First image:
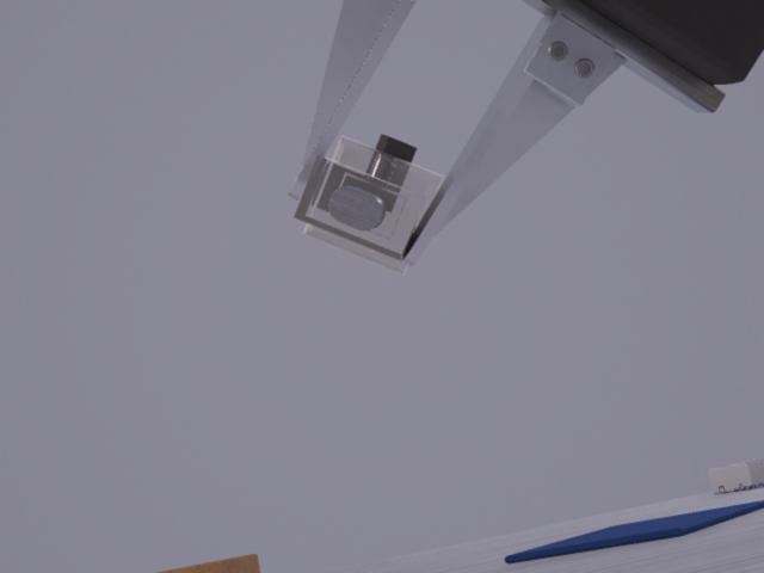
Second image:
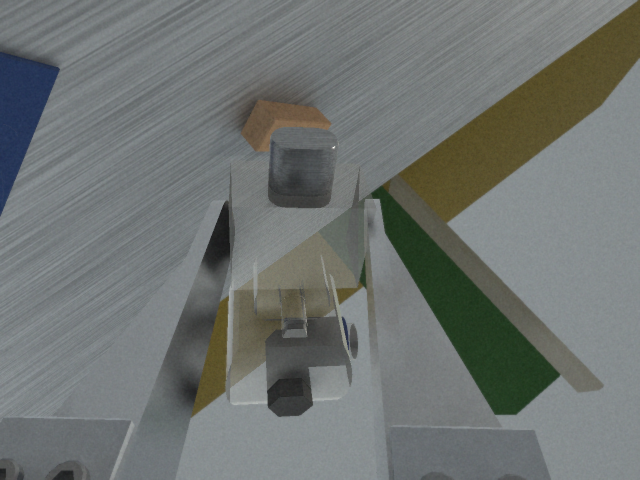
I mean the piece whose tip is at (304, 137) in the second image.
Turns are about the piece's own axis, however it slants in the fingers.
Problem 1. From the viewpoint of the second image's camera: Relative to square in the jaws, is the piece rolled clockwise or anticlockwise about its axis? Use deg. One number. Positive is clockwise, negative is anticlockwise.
-9.2

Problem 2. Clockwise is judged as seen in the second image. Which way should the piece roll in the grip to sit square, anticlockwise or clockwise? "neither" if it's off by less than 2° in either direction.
Clockwise

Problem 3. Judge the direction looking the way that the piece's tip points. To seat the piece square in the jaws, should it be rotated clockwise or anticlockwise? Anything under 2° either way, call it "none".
Anticlockwise

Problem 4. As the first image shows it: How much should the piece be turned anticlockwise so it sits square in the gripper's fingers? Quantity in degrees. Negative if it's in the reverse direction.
-9.2
